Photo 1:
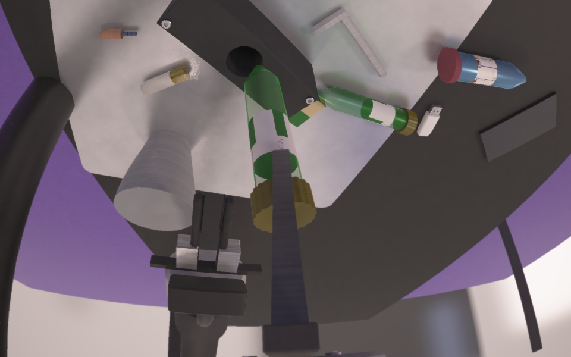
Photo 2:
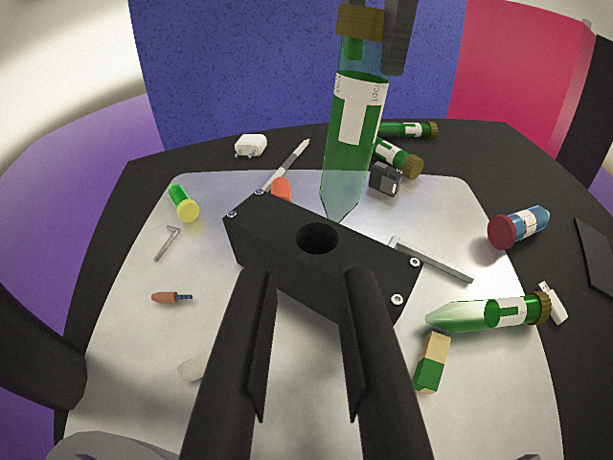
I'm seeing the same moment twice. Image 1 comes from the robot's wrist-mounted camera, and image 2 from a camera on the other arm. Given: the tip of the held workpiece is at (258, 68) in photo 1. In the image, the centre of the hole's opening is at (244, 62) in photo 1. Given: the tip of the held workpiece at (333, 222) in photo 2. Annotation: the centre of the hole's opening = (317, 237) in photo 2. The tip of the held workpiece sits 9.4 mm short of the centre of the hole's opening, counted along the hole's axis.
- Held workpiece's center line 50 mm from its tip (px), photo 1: (267, 117)
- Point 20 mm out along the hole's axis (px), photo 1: (242, 78)
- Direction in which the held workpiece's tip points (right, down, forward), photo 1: [-0.15, -0.81, 0.57]
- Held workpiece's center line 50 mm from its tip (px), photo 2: (349, 145)
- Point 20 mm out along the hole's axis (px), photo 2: (317, 213)
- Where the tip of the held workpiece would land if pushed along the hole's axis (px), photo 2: (332, 233)
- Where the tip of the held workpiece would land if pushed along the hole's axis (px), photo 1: (259, 60)
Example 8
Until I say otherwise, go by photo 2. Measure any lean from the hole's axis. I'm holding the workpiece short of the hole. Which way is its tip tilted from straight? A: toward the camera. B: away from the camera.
A
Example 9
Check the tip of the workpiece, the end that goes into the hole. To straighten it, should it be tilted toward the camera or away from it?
Away from it
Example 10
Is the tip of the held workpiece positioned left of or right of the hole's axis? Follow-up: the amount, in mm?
Right, 9.4 mm
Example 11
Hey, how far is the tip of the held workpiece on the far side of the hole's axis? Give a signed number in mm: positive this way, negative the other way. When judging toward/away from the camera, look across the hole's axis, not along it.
4.0
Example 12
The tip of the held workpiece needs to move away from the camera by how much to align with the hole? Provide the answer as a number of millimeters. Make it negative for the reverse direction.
-4.0
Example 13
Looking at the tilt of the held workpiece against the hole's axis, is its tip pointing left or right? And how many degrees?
Left, 6.1°
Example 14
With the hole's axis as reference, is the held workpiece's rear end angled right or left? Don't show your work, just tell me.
Right
